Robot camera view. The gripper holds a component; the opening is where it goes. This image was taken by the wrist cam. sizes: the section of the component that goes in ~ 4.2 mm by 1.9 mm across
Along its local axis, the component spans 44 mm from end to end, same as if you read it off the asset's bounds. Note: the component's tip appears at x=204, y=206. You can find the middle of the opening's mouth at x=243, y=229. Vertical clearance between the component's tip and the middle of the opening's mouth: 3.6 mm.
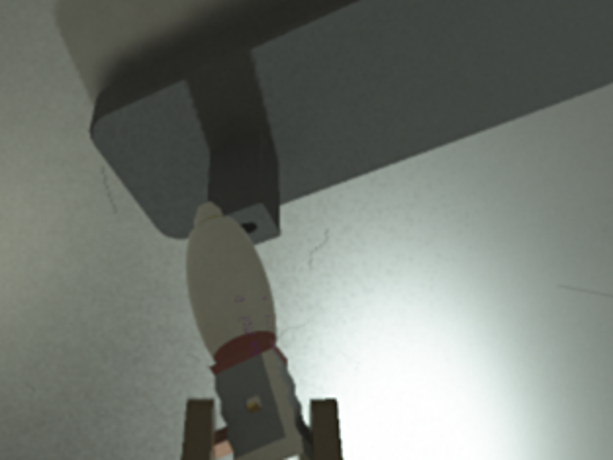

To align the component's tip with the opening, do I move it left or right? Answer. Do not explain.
right
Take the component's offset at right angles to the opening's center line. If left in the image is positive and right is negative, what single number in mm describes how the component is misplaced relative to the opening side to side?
+5.8 mm
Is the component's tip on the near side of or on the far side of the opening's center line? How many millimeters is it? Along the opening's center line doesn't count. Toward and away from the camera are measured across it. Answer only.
near side, 7.4 mm
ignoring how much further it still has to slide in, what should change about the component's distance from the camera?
make it farther
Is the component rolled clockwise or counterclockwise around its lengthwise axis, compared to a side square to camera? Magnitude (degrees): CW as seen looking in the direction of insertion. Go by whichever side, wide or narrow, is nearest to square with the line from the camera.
counterclockwise, 15°
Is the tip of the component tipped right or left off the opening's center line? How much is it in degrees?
left, 13°
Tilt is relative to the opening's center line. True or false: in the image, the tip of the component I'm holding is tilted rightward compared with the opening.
False
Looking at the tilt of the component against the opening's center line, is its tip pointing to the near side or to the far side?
near side
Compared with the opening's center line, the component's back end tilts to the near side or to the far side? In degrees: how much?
far side, 2°
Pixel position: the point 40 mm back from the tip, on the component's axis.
x=271, y=443
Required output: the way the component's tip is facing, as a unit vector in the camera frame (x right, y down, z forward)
[-0.21, -0.81, 0.55]
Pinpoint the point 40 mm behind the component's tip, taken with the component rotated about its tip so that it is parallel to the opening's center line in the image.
x=190, y=441
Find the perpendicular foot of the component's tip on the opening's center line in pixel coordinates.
x=243, y=245
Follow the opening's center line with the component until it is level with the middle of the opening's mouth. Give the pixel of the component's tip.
x=205, y=190
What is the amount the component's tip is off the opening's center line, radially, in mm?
9.4 mm
